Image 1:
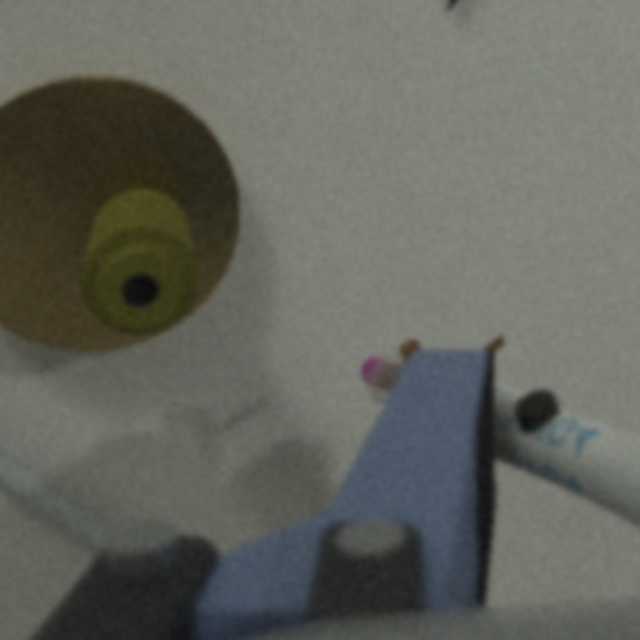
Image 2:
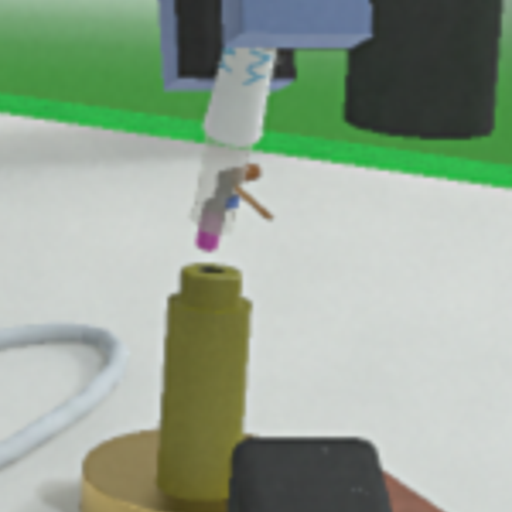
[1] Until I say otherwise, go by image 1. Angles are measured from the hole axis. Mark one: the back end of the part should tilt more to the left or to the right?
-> left
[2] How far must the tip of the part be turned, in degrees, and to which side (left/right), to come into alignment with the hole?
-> 21 degrees, right
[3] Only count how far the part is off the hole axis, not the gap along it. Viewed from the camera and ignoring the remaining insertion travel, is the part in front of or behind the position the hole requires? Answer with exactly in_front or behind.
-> behind
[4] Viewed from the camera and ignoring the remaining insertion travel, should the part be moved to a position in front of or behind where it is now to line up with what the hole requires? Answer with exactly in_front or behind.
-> in_front
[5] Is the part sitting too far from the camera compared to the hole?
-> Yes
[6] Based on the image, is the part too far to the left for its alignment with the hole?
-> No
